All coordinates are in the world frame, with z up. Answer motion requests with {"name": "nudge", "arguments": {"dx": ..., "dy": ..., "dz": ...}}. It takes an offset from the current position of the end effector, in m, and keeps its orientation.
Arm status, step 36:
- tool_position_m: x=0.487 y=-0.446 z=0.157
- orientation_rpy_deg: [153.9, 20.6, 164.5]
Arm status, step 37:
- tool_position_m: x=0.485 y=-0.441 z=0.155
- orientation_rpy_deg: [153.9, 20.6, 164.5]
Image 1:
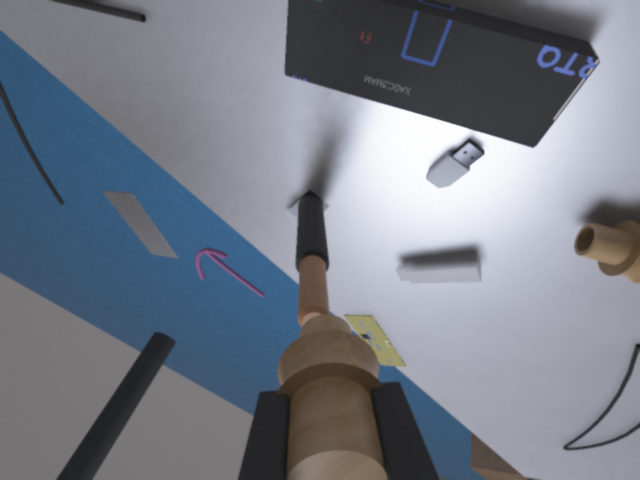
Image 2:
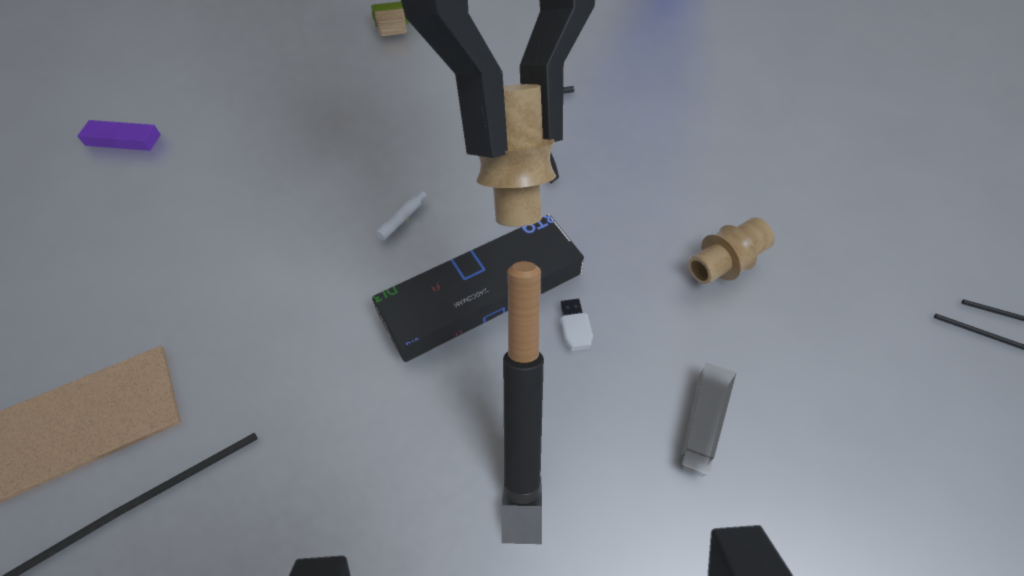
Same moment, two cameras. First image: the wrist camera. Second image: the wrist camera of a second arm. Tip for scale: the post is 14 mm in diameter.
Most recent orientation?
[153.9, 20.6, 164.5]
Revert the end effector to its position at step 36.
{"name": "nudge", "arguments": {"dx": 0.002, "dy": -0.005, "dz": 0.002}}
